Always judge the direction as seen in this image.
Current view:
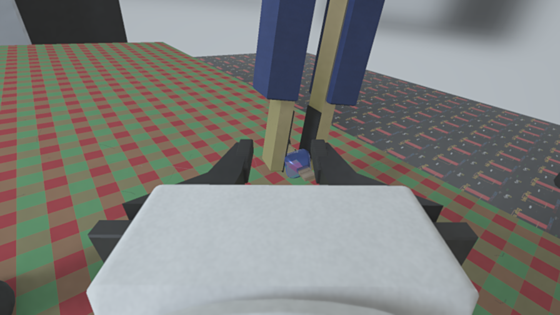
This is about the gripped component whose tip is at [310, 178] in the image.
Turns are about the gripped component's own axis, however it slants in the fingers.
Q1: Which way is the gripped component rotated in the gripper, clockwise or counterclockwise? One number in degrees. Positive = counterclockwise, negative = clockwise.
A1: 18
